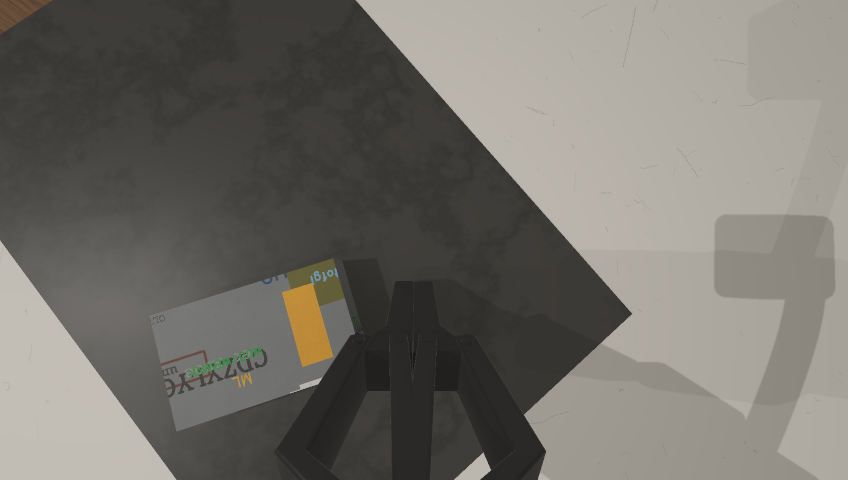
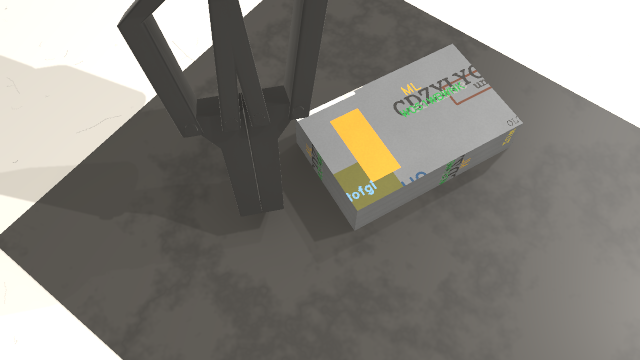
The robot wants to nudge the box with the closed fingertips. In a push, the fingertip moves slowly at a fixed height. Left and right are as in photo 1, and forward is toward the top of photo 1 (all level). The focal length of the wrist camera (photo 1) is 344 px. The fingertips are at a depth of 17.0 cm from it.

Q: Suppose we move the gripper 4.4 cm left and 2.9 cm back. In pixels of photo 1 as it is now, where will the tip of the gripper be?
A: (322, 360)

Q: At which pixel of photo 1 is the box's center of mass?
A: (267, 338)

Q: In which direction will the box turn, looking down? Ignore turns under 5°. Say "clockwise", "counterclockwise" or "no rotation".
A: clockwise

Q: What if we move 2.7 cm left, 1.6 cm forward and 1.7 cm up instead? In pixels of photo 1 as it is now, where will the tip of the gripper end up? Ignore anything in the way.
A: (354, 265)

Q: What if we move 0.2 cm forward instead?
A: (413, 295)

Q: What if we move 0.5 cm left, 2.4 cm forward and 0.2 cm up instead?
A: (403, 250)

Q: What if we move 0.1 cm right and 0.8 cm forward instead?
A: (415, 282)
